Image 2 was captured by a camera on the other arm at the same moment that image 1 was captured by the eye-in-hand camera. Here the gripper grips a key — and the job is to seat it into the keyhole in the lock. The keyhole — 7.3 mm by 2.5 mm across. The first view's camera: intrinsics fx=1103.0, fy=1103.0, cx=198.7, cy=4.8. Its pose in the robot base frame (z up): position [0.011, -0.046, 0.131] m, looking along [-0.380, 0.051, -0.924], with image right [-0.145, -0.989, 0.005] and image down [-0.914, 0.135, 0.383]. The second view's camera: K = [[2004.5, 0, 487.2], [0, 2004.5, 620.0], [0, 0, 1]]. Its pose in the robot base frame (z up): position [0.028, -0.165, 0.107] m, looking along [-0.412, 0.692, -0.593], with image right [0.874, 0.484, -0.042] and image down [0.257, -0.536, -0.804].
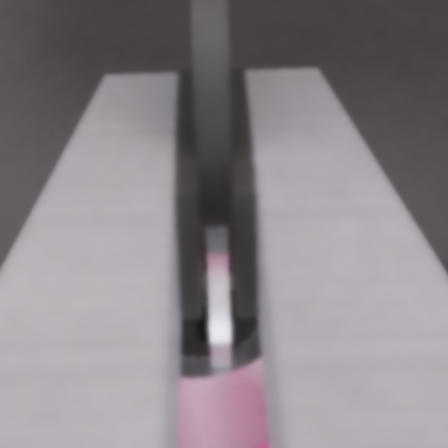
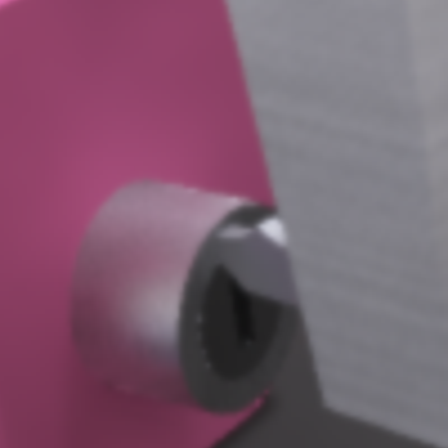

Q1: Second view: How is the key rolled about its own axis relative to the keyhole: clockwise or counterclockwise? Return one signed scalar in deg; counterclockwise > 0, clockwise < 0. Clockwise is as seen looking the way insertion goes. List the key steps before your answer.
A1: Across its tip, its midline runs from [222, 231] to [225, 252]
Matched to the keyhole, that would run from [222, 231] to [225, 252]
So it's rolled about 0°
=> 0
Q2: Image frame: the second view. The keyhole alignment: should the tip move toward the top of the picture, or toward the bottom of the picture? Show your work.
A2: Tip at [224, 241], keyhole at [242, 310]
Gap along the axis ≈ 0.3 mm
Pushed straight in, it lands at [221, 241]
Its miss has a component of 62.9 px toward the top of the picture
Scale that way ≈ 11.32 px/mm
Offset = 62.9 / 11.32 = 5.6 mm
=> Down
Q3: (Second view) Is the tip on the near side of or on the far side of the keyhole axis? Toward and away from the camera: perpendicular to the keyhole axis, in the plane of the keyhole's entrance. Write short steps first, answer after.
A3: The second view: tip at [224, 241], keyhole at [242, 310]
The first view: tip at [221, 361], keyhole at [206, 321]
Let g be the gap along the axis, d the offset away from the second view's camera, and s the offset downward in the second view
s ≈ -5.6 mm
In the second view it looks -2.8 mm out along the axis: 0.84 g + 0.55 d + 0.01 s = -2.8
In the first view it looks 0.9 mm across the axis (right is positive): -0.79 d + 0.61 s = 0.9
Solving: g = 0.3 mm, d = -5.5 mm
=> Near side
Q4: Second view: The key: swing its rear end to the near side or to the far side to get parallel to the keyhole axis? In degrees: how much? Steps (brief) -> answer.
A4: Tip at [224, 241]
10 mm back along its center line: [312, 268]
If it were straight, that would be at [319, 262]
The difference has a component of 5.5 px to the near side
At about 6.15 px/mm, that's 5.5 / 6.15 = 0.9 mm
Its rear end leans asin(0.9 / 10) = 5° that way, so its tip points to the far side
=> Far side, 5°
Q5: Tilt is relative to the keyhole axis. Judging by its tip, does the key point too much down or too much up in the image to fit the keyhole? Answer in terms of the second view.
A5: up
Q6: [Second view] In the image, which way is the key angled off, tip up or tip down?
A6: Tip up
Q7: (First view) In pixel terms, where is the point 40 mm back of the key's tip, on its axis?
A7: [210, 37]
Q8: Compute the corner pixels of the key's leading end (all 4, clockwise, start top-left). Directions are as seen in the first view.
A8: [211, 355], [230, 354], [230, 367], [212, 367]
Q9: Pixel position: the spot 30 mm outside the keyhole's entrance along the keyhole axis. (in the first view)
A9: [167, 100]
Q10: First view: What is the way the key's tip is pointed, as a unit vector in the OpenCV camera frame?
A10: [0.03, 0.93, 0.38]
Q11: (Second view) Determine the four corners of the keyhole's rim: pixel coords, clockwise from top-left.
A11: [229, 280], [245, 268], [254, 340], [238, 352]
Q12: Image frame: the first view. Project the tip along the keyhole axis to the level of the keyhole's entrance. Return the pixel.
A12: [221, 363]
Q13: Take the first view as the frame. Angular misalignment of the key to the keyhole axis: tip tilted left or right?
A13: Left
